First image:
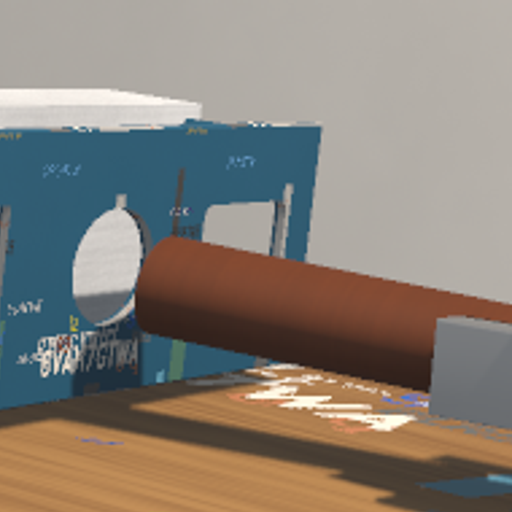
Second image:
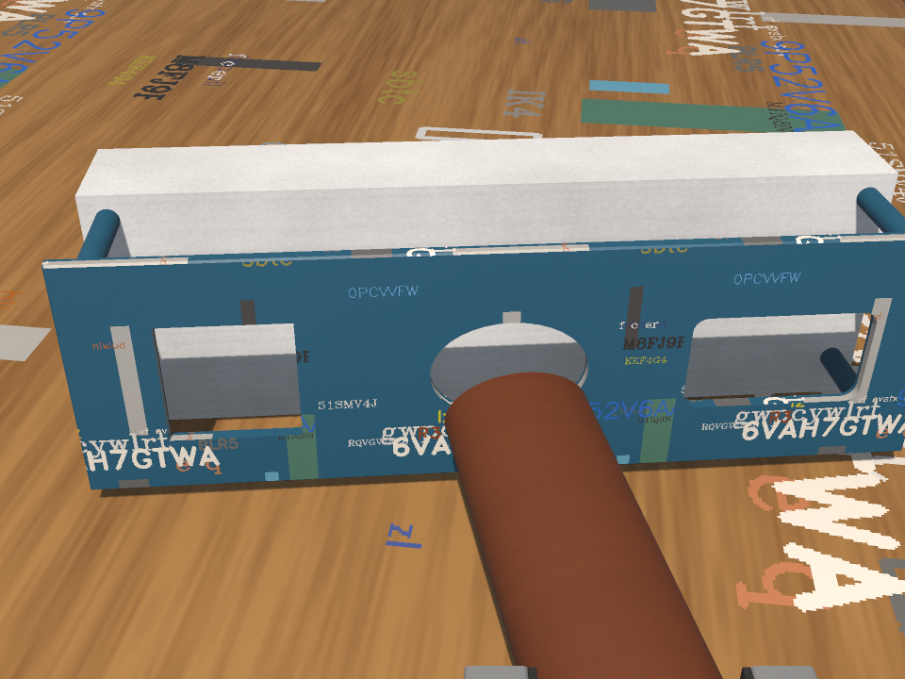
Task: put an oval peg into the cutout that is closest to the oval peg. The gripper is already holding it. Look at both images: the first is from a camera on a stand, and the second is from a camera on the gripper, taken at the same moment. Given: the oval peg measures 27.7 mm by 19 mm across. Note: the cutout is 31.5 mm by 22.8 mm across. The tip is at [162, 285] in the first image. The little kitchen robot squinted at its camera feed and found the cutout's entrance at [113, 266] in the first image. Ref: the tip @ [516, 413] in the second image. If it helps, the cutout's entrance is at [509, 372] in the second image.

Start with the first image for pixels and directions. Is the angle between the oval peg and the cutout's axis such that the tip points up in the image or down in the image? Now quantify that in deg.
up, 1°
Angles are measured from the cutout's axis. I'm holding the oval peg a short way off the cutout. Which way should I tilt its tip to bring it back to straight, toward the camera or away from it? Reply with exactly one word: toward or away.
away
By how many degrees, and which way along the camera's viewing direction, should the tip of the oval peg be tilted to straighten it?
6° away from the camera
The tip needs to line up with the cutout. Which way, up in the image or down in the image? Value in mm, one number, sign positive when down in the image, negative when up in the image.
-1.8
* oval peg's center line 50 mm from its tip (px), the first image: [409, 336]
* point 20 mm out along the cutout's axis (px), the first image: [205, 283]
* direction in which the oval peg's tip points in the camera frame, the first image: [-0.93, -0.17, 0.32]
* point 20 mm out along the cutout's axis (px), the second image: [524, 434]
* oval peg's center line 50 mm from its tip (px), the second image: [595, 615]
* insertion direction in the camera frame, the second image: [-0.09, -0.53, 0.84]
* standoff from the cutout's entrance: 11.2 mm
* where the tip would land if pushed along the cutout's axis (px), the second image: [508, 379]
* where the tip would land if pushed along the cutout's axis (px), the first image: [111, 275]
